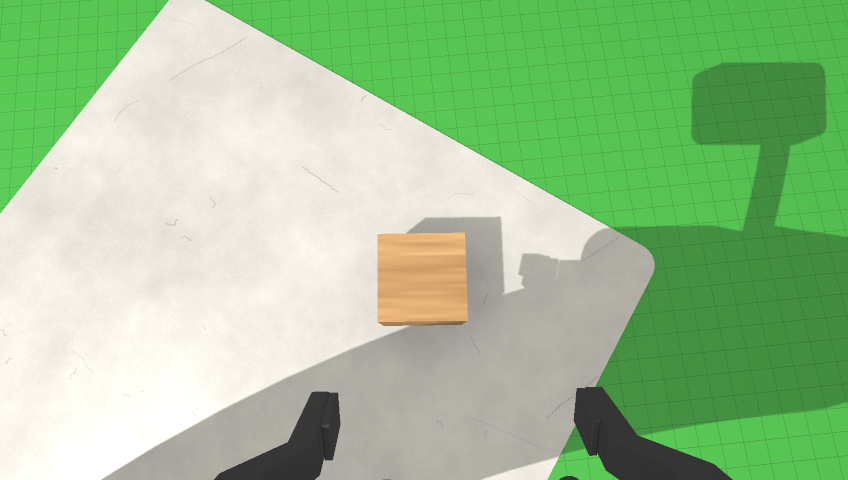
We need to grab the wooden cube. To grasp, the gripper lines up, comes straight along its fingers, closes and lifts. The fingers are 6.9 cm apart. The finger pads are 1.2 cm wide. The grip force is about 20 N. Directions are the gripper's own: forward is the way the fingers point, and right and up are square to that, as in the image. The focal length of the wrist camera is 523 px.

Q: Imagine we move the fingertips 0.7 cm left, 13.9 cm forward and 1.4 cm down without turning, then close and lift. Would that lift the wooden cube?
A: Yes.

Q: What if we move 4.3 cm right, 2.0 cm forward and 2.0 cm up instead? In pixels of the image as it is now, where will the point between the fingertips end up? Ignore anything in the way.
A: (588, 312)

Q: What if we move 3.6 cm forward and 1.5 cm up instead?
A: (450, 306)

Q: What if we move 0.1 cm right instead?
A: (461, 406)

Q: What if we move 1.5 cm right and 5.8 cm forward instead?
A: (483, 316)
